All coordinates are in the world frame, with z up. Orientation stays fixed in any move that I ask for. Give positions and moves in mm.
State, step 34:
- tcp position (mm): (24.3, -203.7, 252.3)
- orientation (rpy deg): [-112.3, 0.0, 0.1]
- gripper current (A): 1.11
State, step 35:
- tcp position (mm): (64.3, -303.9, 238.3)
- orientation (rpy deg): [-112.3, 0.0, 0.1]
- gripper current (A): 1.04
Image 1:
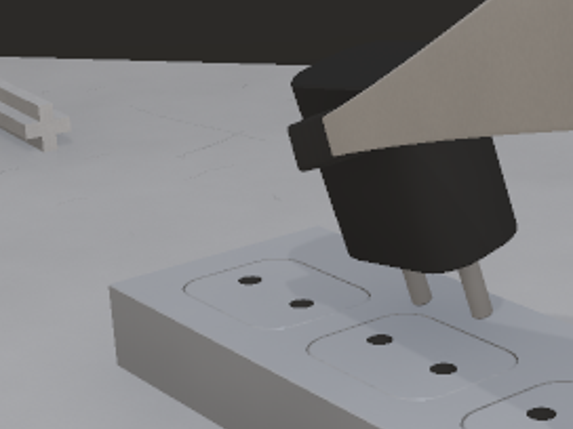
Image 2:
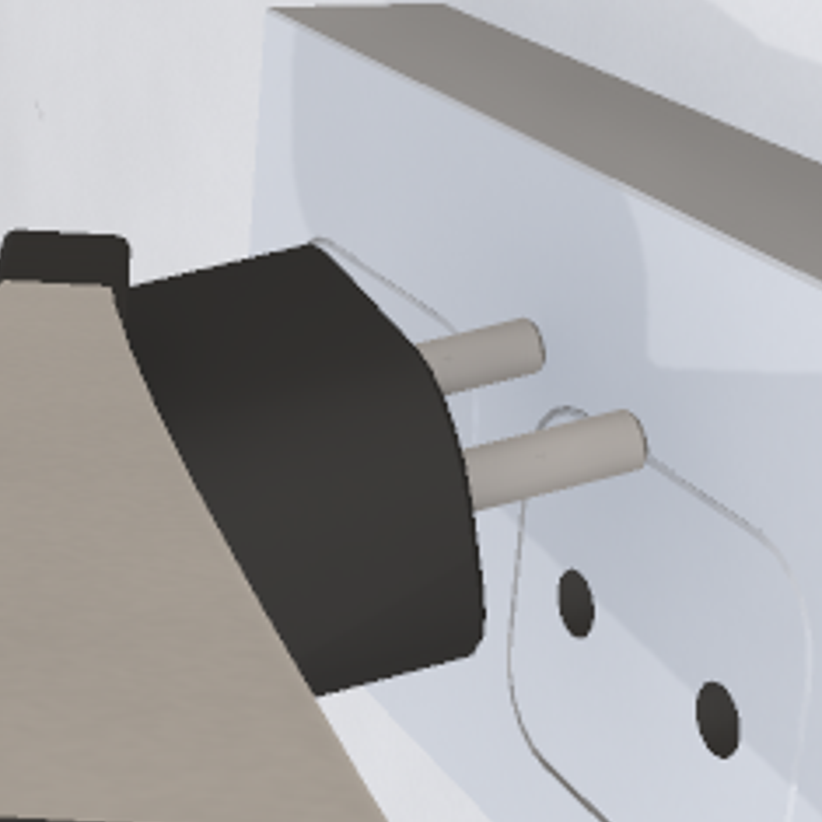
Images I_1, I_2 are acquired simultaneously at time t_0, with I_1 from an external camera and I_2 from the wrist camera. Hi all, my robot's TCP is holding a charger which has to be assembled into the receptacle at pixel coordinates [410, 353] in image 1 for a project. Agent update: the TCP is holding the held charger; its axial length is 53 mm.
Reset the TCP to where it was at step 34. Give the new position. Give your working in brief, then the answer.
Now at (64.3, -303.9, 238.3)
Move by (-40.0, 100.2, 14.0)
x: 64.3 - 40.0 = 24.3
y: -303.9 + 100.2 = -203.7
z: 238.3 + 14.0 = 252.3
Answer: (24.3, -203.7, 252.3)
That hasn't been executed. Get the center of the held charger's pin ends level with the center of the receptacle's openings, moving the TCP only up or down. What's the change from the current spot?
(0.0, 0.0, -1.9)
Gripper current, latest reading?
1.04 A
